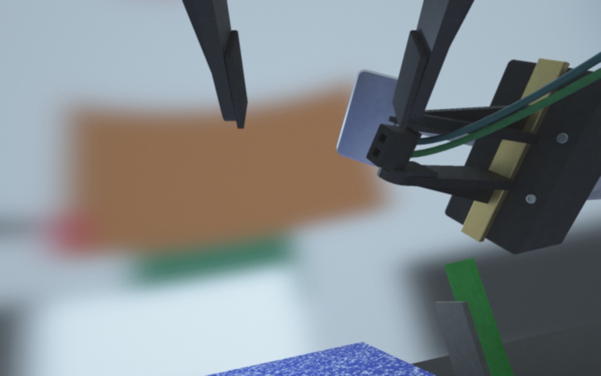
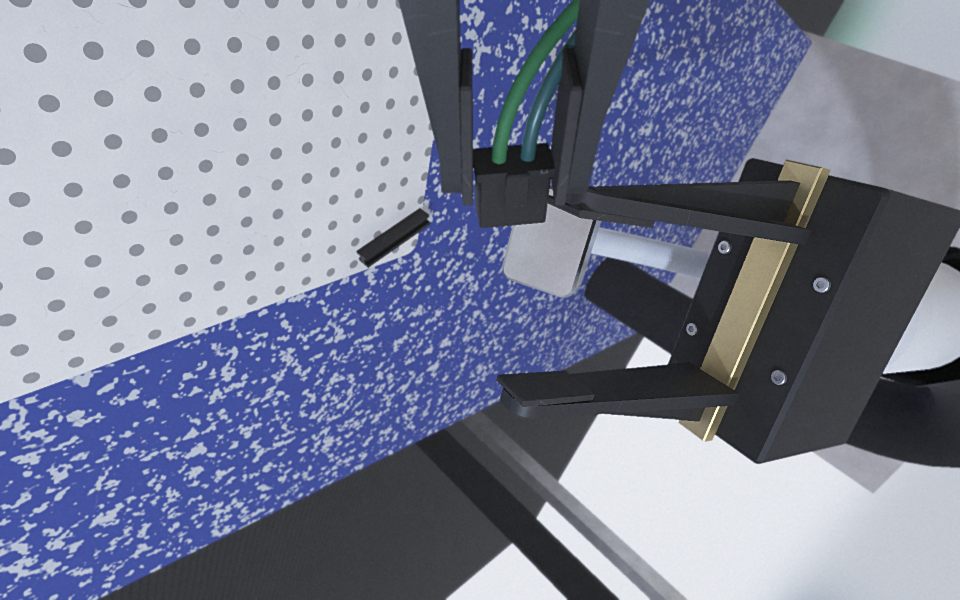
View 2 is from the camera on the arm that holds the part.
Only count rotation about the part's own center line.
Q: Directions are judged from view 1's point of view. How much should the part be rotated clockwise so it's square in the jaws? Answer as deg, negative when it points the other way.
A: -7.5

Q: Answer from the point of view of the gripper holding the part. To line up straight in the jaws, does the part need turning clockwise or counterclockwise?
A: Clockwise

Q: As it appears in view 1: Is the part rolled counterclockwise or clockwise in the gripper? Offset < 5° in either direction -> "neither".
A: Clockwise

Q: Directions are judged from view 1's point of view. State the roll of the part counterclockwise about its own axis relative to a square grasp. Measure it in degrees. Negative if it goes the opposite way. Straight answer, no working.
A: -7.5

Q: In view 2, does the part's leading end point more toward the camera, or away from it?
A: Away
